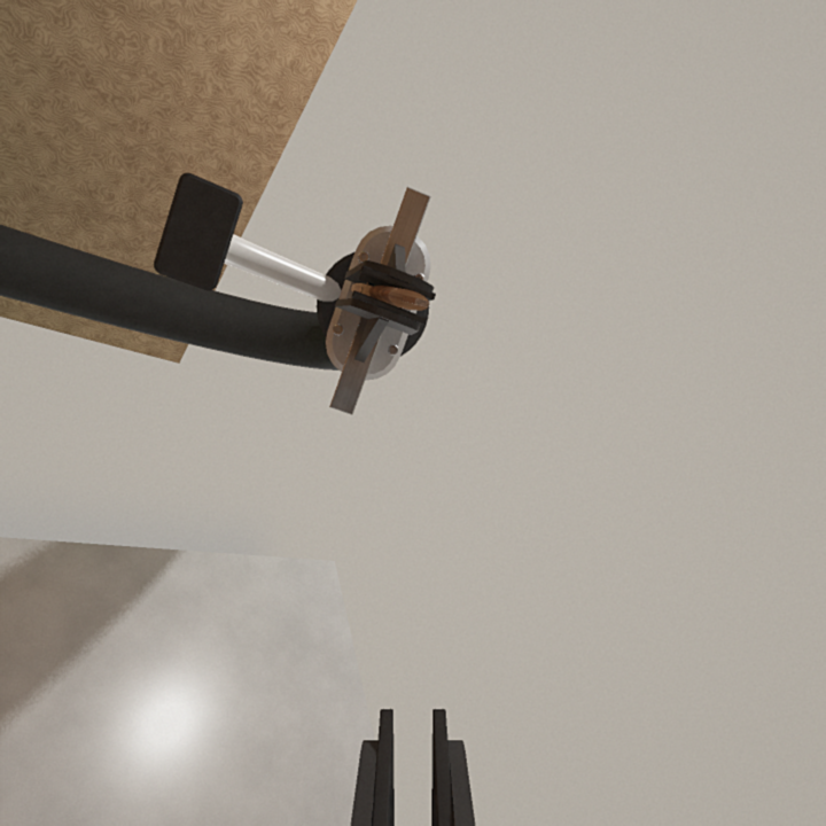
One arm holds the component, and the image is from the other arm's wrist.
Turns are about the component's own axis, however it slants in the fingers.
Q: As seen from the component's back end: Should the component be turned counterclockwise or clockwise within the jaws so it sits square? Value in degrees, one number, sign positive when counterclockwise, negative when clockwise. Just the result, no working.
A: 7
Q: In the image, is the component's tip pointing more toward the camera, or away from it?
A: Toward
